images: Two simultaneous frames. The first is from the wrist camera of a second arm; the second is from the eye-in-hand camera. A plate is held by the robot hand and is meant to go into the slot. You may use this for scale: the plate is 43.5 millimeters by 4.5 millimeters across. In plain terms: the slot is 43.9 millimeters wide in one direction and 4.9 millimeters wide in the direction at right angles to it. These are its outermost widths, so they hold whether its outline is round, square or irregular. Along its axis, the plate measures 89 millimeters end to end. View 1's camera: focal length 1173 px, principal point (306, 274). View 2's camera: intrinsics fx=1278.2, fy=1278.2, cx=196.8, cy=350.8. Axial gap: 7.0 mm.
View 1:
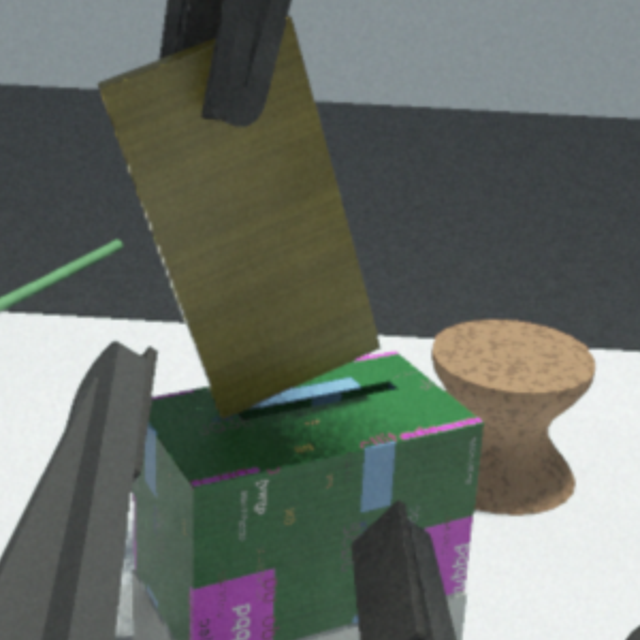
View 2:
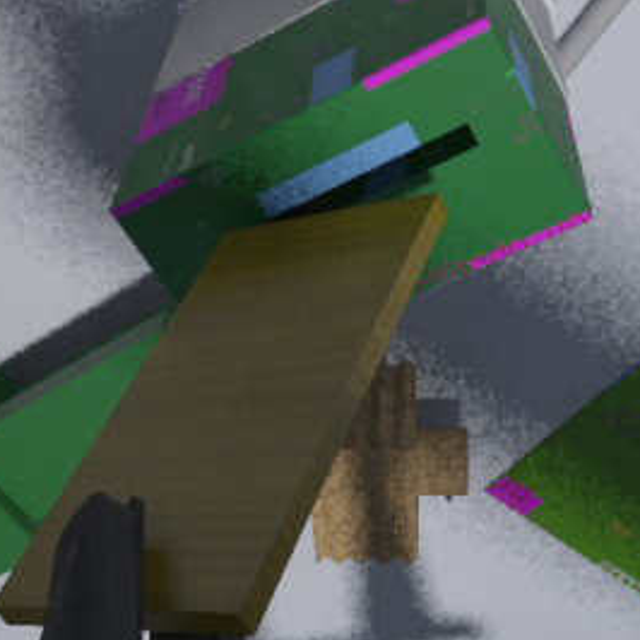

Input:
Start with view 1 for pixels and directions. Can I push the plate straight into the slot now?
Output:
Not yet. Tilt the plate's back end 16° right and 9° away from the camera, pivoting on its leading end. Roll it 6° counterclockwise, as seen from its back end. Shift the plate 5.0 mm right and 3.0 mm away from the camera. Then slide it straight in.

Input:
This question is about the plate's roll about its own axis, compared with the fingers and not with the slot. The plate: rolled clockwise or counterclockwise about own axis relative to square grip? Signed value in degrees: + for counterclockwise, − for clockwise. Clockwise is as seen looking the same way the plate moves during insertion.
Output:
-22
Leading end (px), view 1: (300, 379)
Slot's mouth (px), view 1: (319, 399)
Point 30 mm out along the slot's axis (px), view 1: (324, 291)
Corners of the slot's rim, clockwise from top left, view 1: (235, 411), (389, 380), (399, 388), (243, 420)
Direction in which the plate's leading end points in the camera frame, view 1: [0.25, 0.83, 0.49]
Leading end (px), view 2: (331, 222)
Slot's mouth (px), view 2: (361, 187)
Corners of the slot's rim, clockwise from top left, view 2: (250, 227), (467, 122), (479, 145), (263, 247)
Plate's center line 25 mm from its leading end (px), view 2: (281, 312)
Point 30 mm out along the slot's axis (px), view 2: (354, 276)
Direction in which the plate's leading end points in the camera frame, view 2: [0.40, -0.66, 0.63]
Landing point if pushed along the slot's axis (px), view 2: (333, 202)
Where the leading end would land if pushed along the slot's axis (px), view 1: (299, 404)
